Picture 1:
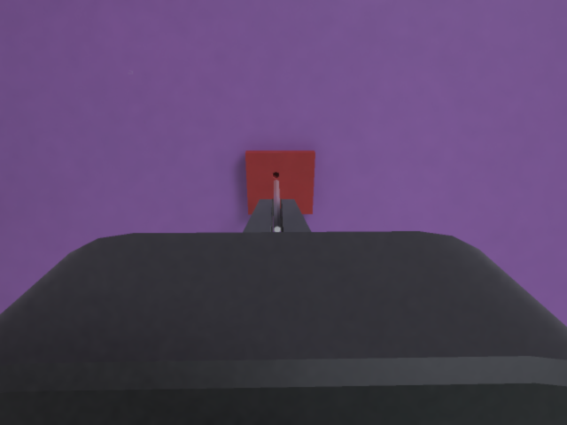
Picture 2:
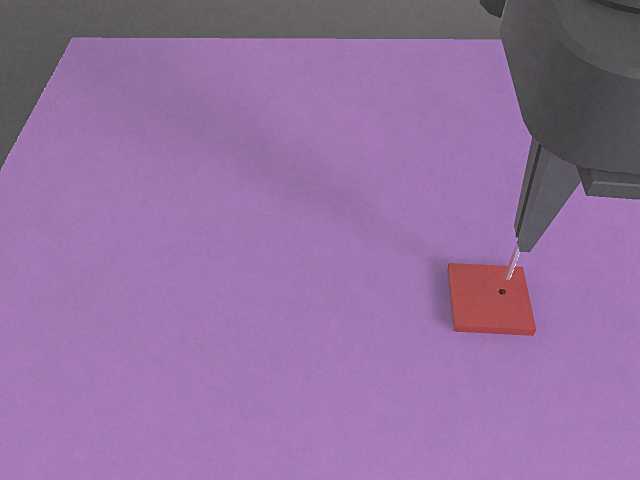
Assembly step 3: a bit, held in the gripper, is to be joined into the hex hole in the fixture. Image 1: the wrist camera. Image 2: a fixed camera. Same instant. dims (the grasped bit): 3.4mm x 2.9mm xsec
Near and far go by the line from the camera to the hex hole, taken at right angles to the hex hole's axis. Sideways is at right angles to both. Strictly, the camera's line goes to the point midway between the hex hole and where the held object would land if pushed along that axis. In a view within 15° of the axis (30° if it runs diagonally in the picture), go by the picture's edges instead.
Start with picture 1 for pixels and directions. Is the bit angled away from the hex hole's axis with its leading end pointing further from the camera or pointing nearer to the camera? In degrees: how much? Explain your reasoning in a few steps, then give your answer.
If it were straight, the bit would be seen about 21° from end-on
It's seen about 21° from end-on
Its rear end leans 21 - 21 = 0°
=> 0°

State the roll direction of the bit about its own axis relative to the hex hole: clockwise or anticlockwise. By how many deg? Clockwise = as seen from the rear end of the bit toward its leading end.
Unclear from this view: probably between 18° clockwise and 21° anticlockwise. A closer look or another angle would help.
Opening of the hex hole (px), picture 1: (275, 175)
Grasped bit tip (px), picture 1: (276, 182)
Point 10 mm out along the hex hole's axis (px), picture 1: (275, 181)
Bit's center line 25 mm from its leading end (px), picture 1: (276, 201)
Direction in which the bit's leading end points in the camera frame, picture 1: [-0.03, -0.44, 0.90]
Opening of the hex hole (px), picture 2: (502, 291)
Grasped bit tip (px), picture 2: (507, 277)
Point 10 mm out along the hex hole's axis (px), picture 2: (506, 278)
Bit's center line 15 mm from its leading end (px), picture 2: (514, 257)
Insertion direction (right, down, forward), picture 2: [0.00, 0.67, 0.74]
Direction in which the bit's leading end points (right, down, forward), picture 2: [0.00, 0.67, 0.74]
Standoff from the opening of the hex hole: 11.4 mm
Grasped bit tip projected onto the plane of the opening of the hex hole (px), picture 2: (502, 291)
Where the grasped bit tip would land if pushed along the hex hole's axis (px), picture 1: (276, 175)

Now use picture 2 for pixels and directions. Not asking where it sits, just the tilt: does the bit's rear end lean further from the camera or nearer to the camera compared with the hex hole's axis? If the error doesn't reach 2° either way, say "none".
none
